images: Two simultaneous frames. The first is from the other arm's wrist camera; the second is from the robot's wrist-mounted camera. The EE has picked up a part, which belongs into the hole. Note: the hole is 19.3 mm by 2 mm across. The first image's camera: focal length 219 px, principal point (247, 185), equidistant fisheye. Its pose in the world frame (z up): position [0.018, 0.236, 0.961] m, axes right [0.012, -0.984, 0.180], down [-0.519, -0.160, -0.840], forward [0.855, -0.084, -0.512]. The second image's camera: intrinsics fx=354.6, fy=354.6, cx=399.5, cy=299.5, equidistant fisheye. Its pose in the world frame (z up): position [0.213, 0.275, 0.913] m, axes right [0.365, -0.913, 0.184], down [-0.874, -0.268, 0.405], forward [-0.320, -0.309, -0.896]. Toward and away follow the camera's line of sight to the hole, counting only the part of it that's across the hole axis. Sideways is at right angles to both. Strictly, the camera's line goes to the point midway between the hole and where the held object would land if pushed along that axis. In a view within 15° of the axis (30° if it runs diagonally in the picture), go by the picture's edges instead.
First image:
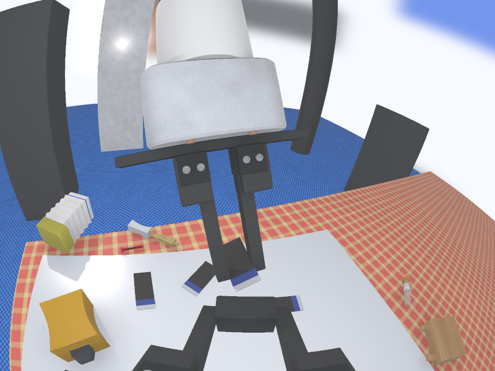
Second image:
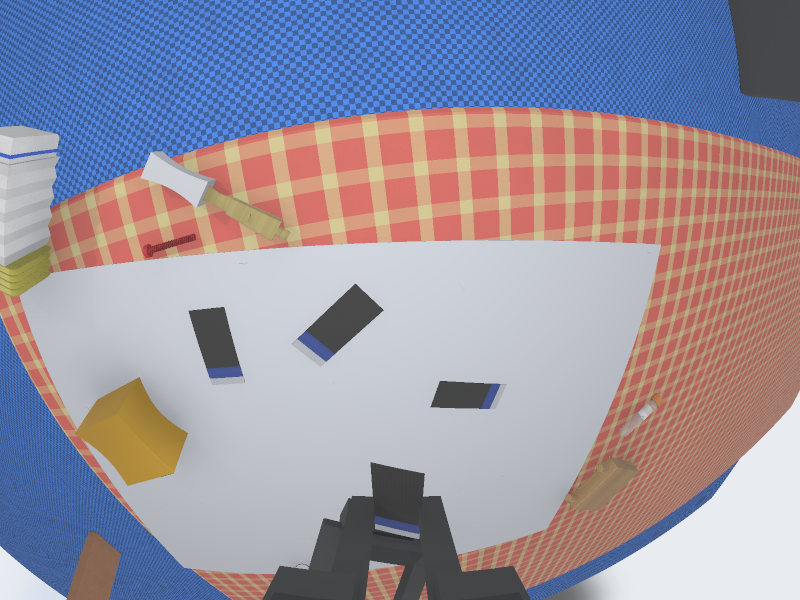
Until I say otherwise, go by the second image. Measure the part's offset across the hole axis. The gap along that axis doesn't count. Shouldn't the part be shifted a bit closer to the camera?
No

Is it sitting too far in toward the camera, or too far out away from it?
Too far in toward the camera

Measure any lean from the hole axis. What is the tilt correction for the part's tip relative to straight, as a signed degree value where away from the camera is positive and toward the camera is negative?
-12°

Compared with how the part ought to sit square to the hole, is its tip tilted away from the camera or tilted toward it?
Away from the camera

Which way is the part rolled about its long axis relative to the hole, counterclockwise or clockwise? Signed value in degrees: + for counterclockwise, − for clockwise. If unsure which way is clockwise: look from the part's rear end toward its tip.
-18

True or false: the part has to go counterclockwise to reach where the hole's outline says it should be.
True.

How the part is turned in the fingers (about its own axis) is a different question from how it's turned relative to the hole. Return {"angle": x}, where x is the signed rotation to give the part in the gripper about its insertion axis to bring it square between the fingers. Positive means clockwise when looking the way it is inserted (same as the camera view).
{"angle": -16}

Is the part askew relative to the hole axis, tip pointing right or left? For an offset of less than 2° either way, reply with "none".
Right

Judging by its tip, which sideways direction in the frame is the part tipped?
Right
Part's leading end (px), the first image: (248, 286)
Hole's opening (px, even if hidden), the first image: (249, 299)
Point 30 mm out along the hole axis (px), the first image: (249, 263)
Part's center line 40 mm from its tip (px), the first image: (229, 243)
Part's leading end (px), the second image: (397, 533)
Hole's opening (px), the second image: (392, 535)
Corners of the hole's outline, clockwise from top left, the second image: (370, 529), (413, 537), (413, 540), (370, 533)
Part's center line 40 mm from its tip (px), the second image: (397, 470)
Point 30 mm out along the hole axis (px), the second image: (421, 495)
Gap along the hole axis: 7.8 mm
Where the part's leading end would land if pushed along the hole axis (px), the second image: (390, 542)
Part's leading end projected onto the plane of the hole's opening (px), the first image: (248, 296)

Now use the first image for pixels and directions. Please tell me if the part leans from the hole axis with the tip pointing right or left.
Right

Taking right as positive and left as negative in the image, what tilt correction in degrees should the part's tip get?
-21°
